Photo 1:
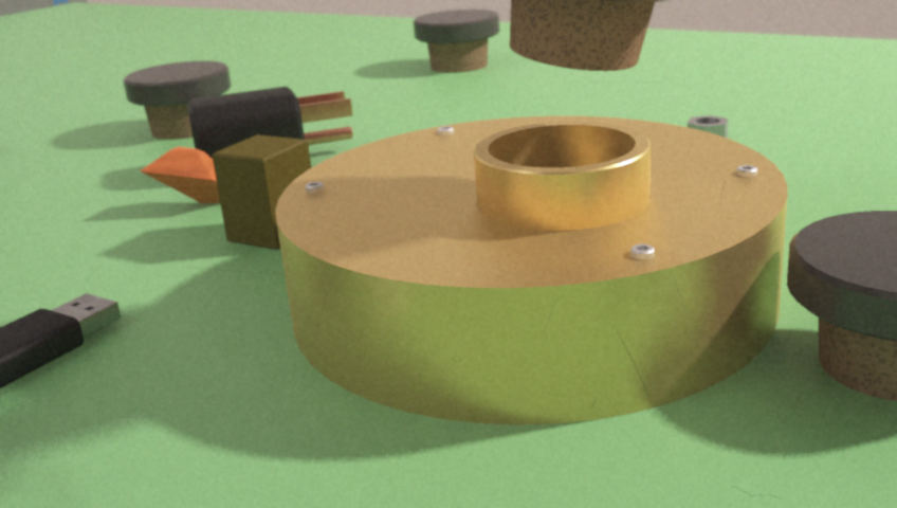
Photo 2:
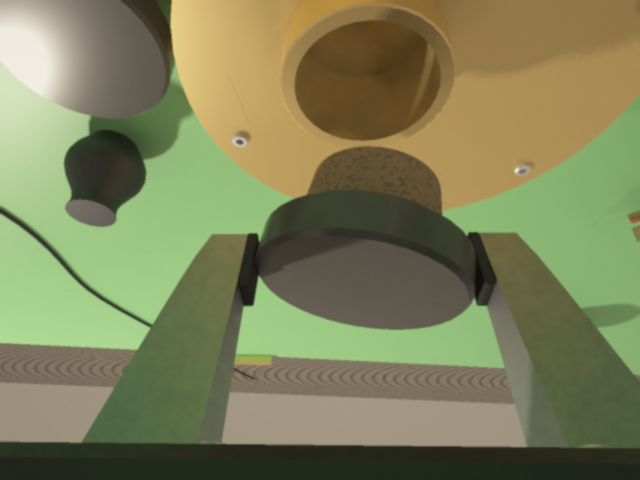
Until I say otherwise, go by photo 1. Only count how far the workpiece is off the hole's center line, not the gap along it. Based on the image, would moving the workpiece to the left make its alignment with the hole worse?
No
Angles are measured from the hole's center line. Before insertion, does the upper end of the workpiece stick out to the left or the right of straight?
right
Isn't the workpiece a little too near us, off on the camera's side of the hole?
No
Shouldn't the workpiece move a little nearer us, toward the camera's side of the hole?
Yes
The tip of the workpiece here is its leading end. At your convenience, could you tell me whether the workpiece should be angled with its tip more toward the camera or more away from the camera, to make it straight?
Toward
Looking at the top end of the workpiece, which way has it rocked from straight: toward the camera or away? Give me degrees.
Toward the camera, 2°
